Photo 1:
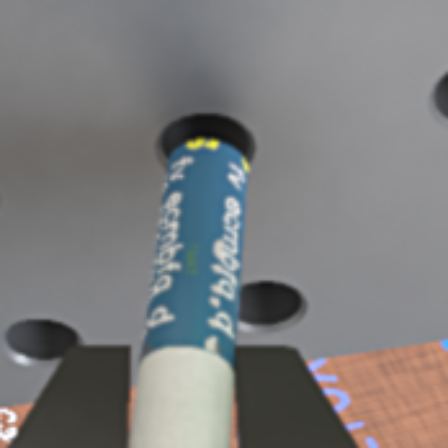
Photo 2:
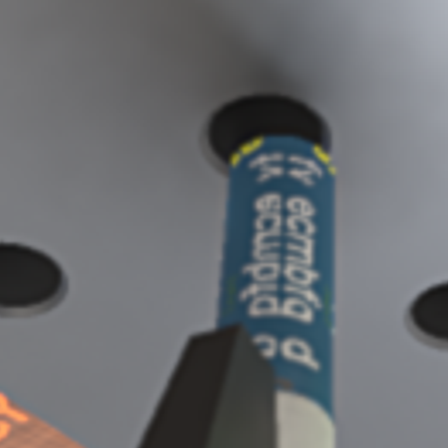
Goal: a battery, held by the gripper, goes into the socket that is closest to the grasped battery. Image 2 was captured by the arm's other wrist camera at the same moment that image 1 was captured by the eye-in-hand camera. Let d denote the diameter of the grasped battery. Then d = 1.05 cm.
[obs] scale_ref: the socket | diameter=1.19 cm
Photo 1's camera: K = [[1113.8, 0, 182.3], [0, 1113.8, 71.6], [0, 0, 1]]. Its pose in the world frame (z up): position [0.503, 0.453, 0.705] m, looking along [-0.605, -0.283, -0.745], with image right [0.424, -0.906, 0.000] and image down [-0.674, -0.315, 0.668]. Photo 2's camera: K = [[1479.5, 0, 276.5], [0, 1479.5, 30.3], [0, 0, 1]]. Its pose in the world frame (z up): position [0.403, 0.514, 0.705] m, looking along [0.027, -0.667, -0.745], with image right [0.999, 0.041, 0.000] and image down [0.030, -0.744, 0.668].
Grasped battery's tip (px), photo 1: (207, 166)
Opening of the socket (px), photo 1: (205, 148)
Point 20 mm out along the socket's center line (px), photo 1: (207, 267)
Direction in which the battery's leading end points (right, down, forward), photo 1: [0.09, -0.66, 0.74]
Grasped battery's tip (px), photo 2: (281, 173)
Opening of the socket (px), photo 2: (265, 141)
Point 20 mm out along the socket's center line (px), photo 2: (264, 298)
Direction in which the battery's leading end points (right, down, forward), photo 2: [0.03, -0.60, 0.80]
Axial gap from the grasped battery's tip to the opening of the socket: 5 mm
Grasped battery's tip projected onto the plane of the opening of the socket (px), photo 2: (281, 138)
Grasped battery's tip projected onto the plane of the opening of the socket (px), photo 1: (207, 139)

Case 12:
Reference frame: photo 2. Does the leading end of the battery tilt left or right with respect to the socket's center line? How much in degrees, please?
Right, 2 degrees

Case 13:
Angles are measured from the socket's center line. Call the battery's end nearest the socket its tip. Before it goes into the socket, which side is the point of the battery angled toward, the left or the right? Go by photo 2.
It's angled toward the right.

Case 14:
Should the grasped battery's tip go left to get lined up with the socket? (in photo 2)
Yes

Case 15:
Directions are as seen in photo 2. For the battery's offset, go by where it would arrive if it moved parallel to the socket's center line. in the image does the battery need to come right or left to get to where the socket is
left

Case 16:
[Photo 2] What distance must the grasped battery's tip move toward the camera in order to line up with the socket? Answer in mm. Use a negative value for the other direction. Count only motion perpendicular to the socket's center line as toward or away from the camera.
0

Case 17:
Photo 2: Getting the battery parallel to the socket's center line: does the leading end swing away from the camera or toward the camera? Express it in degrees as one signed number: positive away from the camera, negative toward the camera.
-5

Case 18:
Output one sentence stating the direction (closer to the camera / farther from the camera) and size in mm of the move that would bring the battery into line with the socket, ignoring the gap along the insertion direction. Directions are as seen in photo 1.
Move it 2 mm farther from the camera.

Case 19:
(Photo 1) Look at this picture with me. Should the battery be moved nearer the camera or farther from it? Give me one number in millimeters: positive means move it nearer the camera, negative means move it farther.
-2 mm
